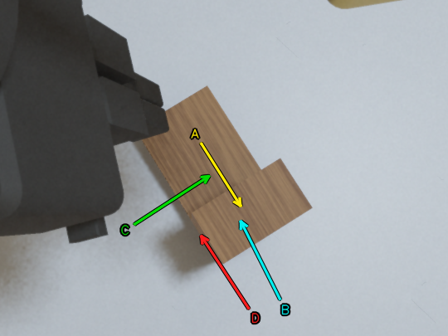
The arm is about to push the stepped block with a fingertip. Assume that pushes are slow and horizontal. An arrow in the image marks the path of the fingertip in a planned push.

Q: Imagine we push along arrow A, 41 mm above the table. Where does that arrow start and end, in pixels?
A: From (201, 143) to (240, 205)

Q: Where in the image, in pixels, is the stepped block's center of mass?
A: (229, 195)

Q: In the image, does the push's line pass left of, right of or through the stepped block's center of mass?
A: Through it

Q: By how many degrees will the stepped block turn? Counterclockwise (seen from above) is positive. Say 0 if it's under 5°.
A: 0
